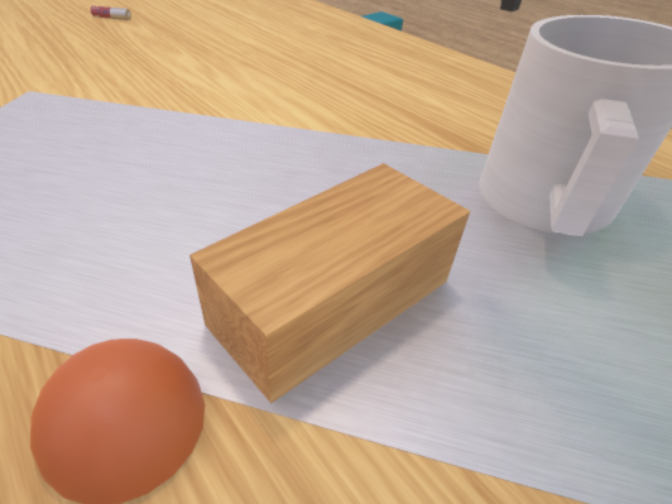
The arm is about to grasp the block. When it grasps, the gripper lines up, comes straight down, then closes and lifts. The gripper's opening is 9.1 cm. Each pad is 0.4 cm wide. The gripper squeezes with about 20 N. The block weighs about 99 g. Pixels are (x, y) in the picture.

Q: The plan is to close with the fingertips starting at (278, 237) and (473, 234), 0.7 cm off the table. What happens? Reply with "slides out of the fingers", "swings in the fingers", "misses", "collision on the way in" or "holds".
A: slides out of the fingers
